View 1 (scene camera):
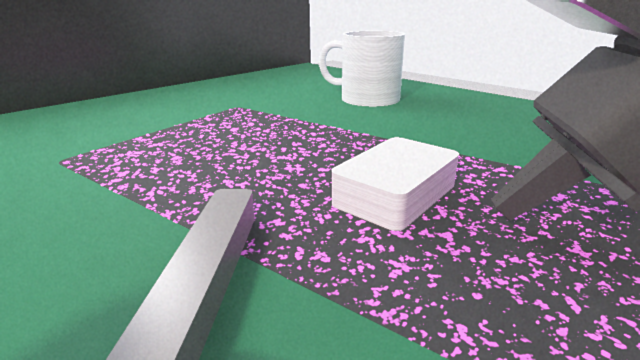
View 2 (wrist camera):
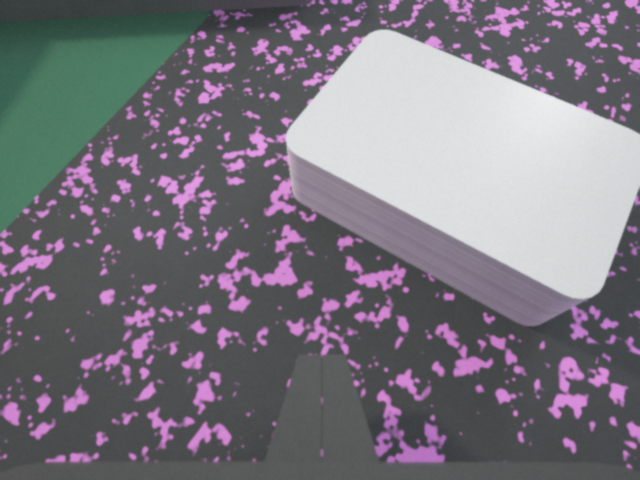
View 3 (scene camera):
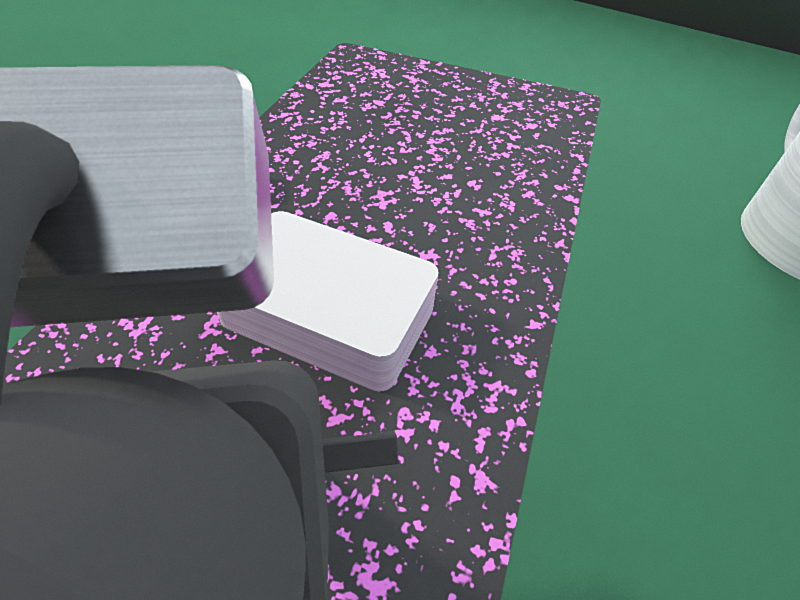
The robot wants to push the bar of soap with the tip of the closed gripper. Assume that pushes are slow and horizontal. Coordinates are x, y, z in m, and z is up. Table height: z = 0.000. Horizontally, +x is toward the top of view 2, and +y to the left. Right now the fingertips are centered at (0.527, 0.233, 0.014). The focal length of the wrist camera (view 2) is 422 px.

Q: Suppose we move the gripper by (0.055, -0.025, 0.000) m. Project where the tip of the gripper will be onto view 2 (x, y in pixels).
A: (402, 191)

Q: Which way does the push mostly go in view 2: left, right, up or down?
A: up

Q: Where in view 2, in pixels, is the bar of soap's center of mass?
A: (452, 169)

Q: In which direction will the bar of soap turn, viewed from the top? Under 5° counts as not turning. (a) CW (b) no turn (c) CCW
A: a
